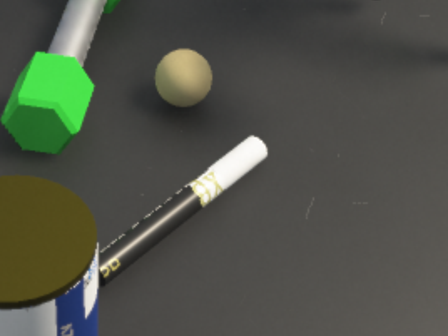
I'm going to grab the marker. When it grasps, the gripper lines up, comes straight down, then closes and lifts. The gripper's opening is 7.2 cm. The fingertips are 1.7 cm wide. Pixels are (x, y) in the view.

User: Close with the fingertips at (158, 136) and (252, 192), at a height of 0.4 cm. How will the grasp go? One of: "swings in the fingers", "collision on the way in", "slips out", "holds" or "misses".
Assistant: holds
